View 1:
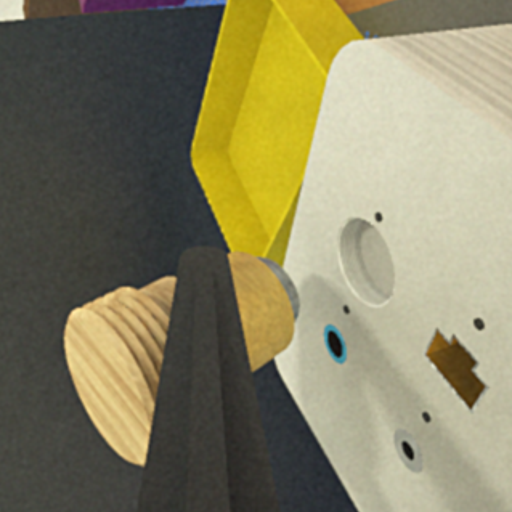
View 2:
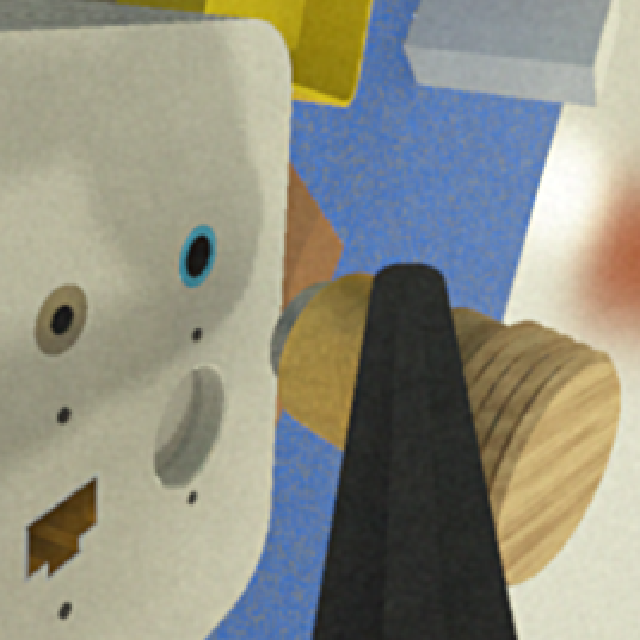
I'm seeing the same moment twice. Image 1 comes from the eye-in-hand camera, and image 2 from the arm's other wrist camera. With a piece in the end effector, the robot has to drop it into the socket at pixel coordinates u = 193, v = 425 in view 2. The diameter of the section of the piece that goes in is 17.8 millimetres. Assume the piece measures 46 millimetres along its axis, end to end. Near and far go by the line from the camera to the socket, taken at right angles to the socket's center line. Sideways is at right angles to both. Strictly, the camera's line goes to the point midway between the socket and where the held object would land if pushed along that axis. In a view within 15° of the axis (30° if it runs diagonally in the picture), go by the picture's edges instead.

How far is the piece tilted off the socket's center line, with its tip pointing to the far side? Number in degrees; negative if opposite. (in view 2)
14
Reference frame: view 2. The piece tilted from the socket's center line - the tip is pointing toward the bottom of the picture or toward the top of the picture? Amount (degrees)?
12 degrees up
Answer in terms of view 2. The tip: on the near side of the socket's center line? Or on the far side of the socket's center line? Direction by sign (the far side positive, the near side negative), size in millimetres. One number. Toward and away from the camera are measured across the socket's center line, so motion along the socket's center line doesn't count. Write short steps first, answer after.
View 2: tip at (310, 332), socket at (193, 425)
View 1: tip at (271, 291), socket at (363, 261)
Let g be the gap along the axis, d the offset away from view 2's camera, and s the offset downward in view 2
s ≈ -18.2 mm
In view 2 it looks 12.2 mm out along the axis: 0.87 g + 0.49 d + 0.04 s = 12.2
In view 1 it looks 1.2 mm across the axis (down is positive): -0.99 d - 0.12 s = 1.2
Solving: g = 14.3 mm, d = 1.0 mm
Answer: 1.0
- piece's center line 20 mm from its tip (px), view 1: (207, 329)
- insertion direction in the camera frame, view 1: [0.93, -0.17, 0.34]
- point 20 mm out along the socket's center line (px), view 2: (307, 461)
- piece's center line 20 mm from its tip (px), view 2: (407, 386)
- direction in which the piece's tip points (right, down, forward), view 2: [-0.75, -0.26, 0.60]
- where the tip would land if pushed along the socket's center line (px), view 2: (232, 313)
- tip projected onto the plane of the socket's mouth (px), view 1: (323, 277)
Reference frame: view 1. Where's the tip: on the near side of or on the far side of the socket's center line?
far side
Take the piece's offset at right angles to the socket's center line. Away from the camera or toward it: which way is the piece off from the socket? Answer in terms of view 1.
away
